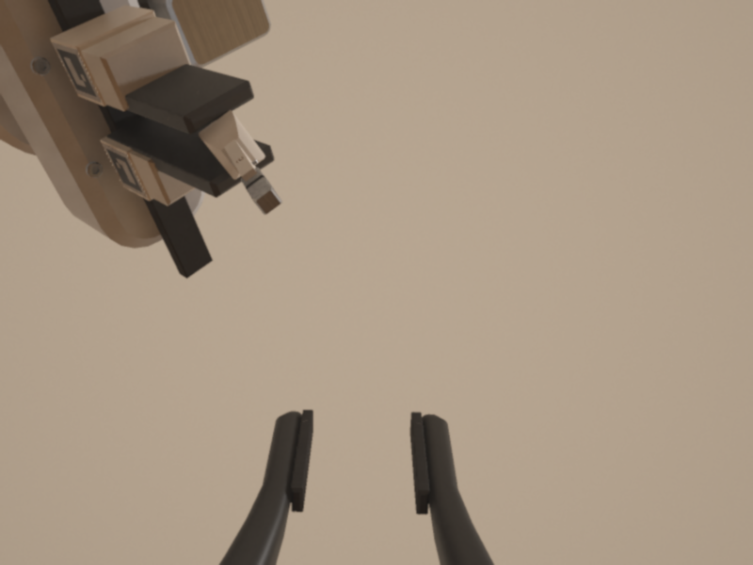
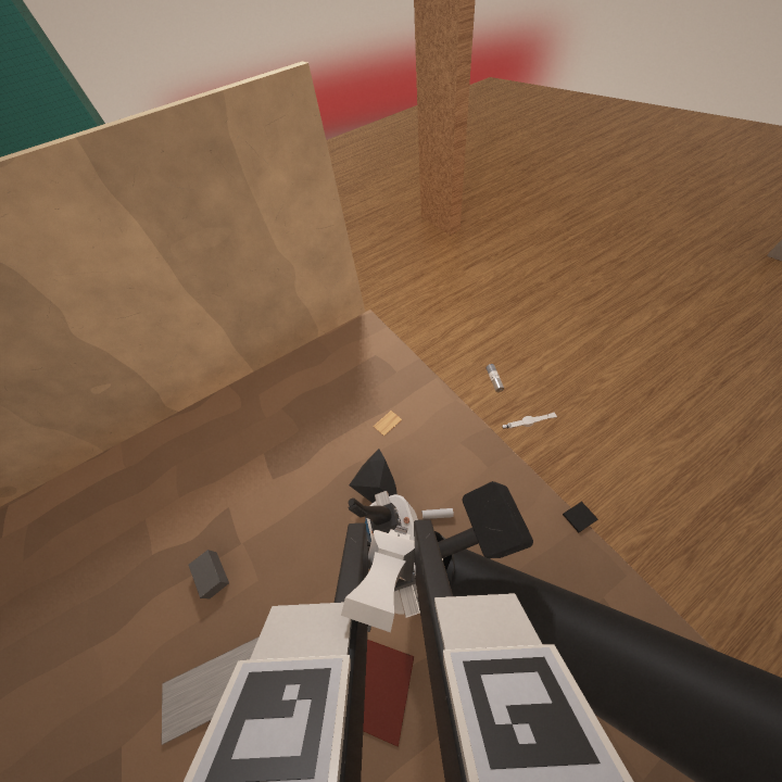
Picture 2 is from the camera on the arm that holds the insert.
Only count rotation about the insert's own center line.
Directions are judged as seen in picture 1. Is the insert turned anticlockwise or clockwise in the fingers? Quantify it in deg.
16.8° anticlockwise

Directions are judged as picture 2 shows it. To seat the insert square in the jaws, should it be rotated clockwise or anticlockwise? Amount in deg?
16.8° anticlockwise
